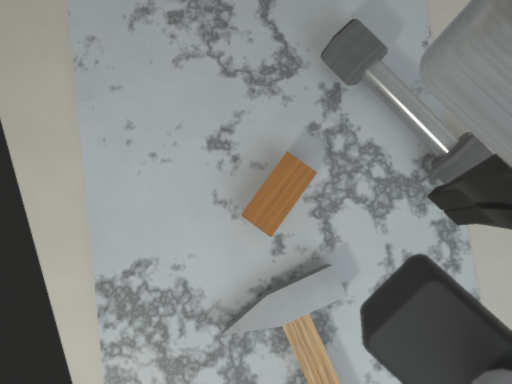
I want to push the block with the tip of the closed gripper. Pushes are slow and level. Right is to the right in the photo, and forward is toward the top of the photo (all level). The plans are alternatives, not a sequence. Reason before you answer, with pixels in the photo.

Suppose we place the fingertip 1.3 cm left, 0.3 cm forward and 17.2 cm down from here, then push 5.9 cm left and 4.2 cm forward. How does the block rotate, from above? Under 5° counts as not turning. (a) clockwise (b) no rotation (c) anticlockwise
Center of mass: (278, 195)
Path: (349, 216) to (283, 170)
Looking along the push, its line passes 2.1 cm right of the center of mass.
Pushing on the right turns it counterclockwise.
Answer: c

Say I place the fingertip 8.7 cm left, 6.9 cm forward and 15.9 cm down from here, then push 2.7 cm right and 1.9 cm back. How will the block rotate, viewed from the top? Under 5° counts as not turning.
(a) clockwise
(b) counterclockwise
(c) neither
Center of mass: (278, 195)
Path: (266, 140) to (297, 162)
Looking along the push, its line passes 3.2 cm left of the center of mass.
Pushing on the left turns it clockwise.
Answer: a

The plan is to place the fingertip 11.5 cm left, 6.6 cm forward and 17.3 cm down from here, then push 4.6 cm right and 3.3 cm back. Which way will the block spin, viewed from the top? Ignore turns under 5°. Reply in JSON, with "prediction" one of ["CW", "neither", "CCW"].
Center of mass: (278, 195)
Path: (235, 147) to (286, 183)
Looking along the push, its line passes 1.3 cm left of the center of mass.
Pushing on the left turns it clockwise.
Answer: {"prediction": "CW"}
